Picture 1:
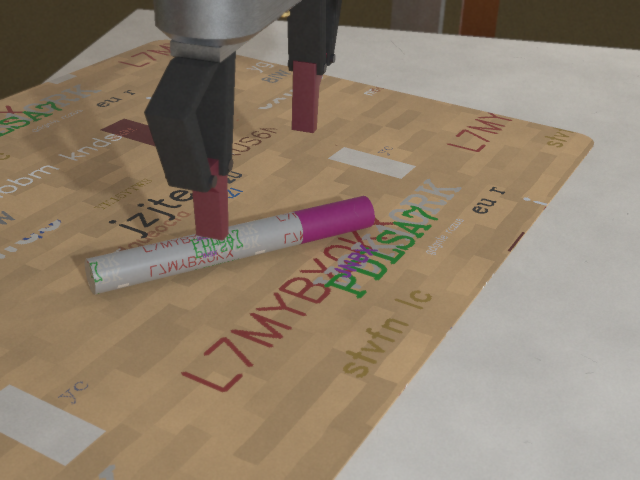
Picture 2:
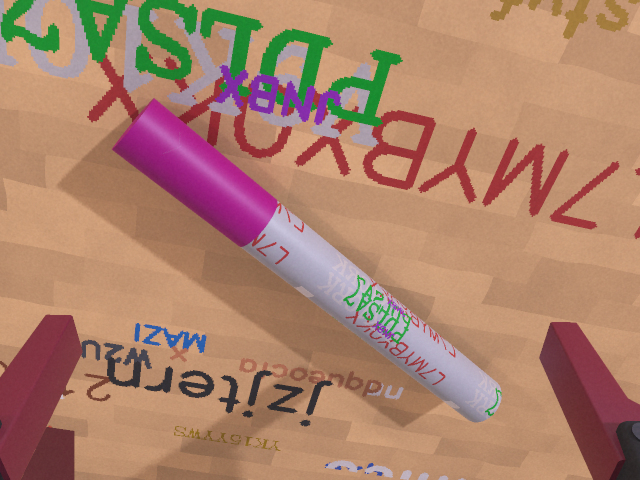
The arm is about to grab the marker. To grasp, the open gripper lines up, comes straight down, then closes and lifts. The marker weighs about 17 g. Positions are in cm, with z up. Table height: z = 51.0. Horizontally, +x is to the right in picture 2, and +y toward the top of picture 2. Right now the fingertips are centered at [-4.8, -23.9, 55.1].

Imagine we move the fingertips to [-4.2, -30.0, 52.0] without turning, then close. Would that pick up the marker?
No

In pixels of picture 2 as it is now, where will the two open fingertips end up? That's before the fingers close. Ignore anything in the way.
[171, 403] and [493, 407]
